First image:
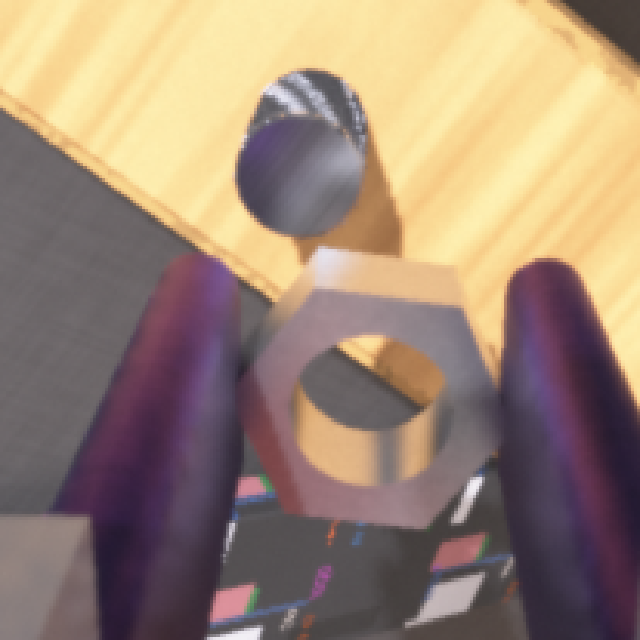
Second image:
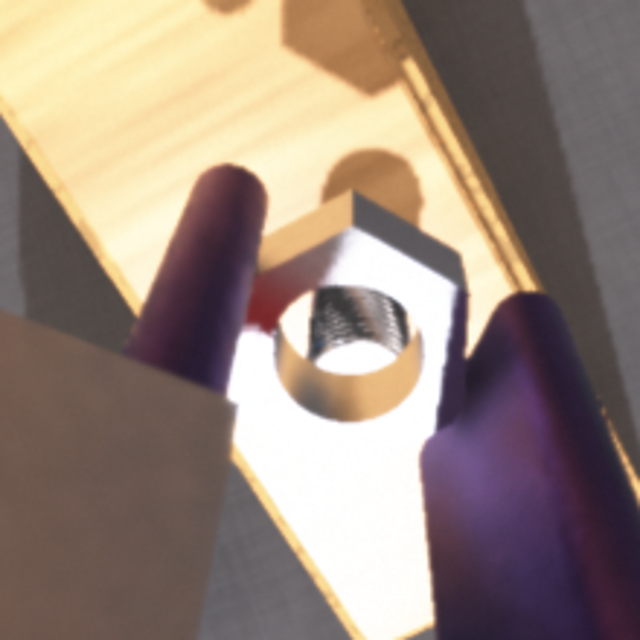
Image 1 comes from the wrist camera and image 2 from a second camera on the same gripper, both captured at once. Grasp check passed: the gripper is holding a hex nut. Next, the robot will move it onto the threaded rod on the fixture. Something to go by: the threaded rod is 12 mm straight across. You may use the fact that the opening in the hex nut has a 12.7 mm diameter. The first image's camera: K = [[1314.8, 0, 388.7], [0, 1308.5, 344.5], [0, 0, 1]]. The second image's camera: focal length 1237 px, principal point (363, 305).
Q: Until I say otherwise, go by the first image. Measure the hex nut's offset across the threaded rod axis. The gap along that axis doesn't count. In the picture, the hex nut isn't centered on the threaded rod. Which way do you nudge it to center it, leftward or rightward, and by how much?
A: Leftward, 7.8 mm
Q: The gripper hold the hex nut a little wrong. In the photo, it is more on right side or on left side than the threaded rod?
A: Right side
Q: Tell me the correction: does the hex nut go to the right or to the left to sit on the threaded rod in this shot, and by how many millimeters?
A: To the left, 7.8 millimeters
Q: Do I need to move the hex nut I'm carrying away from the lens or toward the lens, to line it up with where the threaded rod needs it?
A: I need to move it toward the lens.
